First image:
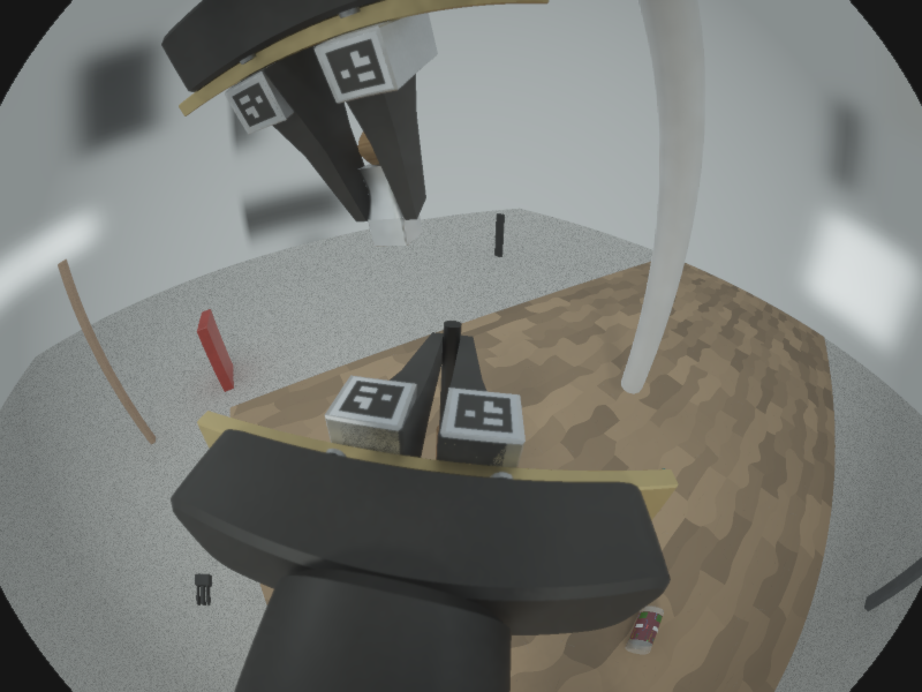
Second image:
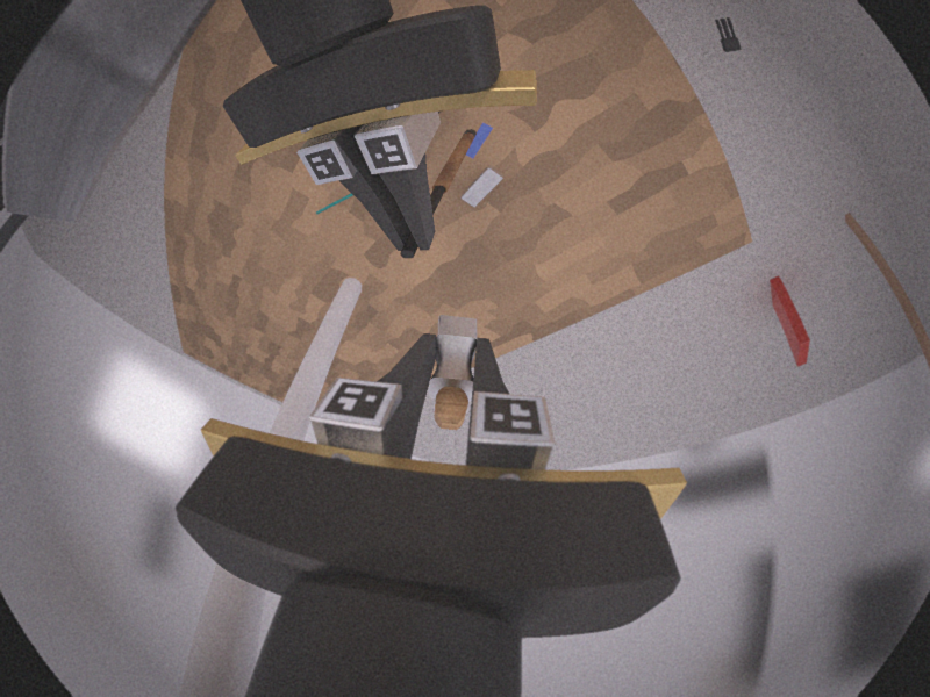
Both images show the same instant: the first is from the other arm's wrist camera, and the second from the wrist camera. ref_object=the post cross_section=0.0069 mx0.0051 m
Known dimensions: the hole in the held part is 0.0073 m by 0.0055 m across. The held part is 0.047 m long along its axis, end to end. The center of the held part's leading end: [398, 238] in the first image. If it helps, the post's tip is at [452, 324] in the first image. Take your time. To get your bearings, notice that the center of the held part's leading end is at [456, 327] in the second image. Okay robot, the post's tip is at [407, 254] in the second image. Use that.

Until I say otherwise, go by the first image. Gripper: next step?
Swing the held part's rear end 11° to the right and 5° away from the viewer, pivoting on its leading end. Twist it 18° anticlockwise, as seen from its rear end. Shift the held part 22.0 mm to the right and 23.8 mm toward the viewer. Then slide it straight on.

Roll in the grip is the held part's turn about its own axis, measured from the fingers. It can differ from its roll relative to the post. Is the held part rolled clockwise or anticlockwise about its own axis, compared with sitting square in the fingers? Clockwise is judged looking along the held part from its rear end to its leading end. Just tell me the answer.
Clockwise
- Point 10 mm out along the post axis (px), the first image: [454, 300]
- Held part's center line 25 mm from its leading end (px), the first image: [386, 180]
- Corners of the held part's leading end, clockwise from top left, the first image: [373, 246], [390, 232], [423, 232], [407, 246]
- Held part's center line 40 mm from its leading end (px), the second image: [450, 409]
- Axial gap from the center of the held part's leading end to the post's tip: 25.9 mm
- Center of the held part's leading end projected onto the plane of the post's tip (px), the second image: [468, 285]
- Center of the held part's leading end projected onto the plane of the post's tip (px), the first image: [399, 295]

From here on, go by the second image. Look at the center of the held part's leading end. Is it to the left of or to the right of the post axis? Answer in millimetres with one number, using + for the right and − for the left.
+31.9

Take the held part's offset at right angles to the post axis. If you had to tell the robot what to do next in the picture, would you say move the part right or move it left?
I'd say move it left.
